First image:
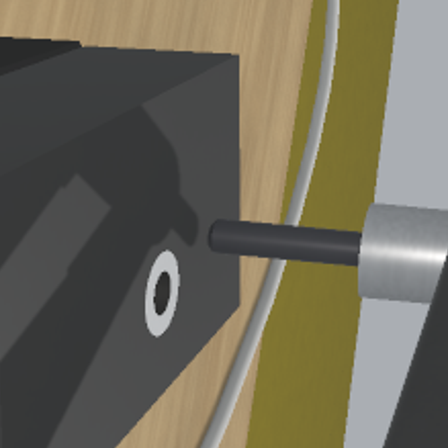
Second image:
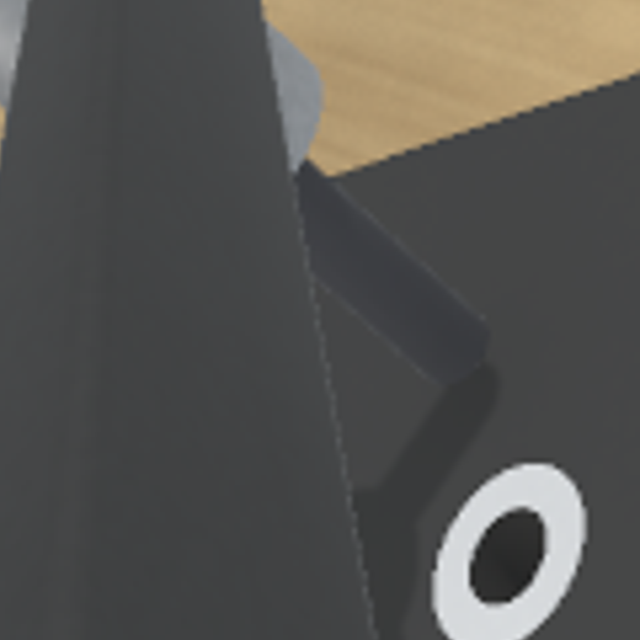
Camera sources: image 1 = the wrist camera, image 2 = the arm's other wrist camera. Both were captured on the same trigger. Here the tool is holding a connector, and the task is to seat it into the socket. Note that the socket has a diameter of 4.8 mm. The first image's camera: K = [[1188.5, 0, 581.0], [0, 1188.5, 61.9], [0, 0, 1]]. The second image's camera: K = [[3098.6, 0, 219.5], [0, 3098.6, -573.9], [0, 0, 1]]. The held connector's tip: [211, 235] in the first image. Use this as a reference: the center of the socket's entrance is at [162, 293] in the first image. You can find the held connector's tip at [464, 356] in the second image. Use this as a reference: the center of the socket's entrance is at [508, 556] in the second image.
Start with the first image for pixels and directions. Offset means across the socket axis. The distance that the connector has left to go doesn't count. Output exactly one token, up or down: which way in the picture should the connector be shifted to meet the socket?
down

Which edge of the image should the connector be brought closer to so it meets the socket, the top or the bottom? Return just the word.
bottom

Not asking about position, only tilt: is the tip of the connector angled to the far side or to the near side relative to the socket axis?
Near side

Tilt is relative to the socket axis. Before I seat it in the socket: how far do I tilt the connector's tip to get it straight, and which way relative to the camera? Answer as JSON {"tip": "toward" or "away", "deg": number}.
{"tip": "away", "deg": 4}

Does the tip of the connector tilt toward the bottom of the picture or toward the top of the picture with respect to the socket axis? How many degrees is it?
Up, 2°

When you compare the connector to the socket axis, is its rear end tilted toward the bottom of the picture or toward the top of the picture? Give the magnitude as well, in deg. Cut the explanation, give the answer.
Down, 2°

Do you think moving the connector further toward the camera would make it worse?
No
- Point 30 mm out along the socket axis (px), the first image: [438, 310]
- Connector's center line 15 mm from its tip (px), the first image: [340, 247]
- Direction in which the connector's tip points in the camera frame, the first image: [-0.99, -0.10, -0.02]
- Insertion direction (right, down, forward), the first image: [-1.00, -0.05, 0.04]
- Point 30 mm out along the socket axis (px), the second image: [49, 235]
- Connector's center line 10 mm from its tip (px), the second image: [337, 242]
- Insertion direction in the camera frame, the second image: [0.69, 0.60, 0.41]
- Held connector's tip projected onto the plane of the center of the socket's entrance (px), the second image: [487, 373]
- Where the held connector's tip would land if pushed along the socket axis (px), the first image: [196, 234]

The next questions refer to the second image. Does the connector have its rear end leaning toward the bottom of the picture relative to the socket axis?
No

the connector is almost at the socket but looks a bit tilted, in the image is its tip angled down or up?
its tip is angled down.
